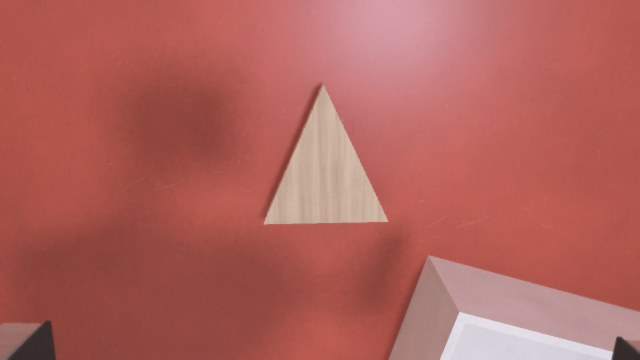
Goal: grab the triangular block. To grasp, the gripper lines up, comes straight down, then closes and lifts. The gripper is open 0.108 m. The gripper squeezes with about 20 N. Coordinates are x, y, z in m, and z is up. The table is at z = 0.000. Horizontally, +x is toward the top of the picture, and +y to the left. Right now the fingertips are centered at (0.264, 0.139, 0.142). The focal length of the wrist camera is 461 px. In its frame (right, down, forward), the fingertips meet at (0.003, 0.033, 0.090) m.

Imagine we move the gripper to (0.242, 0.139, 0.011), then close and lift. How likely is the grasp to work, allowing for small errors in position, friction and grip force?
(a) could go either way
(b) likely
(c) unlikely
a
